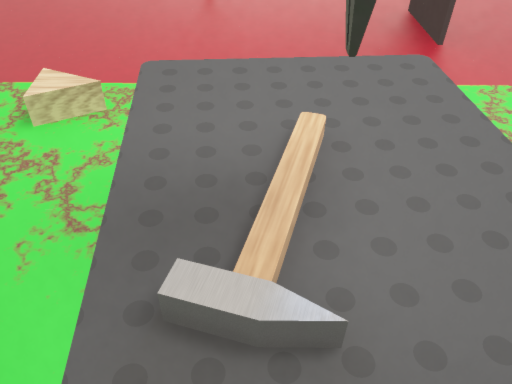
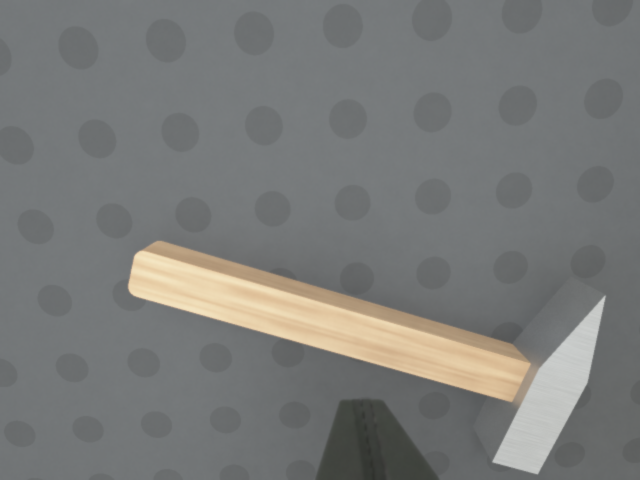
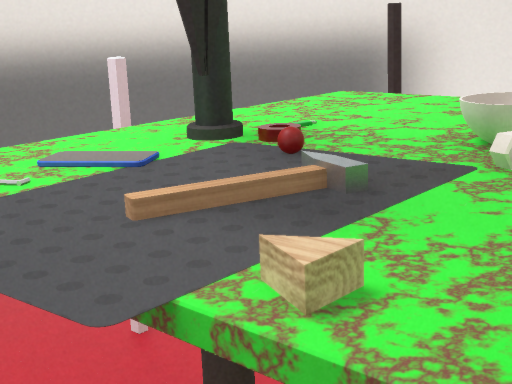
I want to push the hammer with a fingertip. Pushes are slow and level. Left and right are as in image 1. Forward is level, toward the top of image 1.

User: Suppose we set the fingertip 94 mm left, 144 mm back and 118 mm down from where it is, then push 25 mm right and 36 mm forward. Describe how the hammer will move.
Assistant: It slides along with almost no turn.
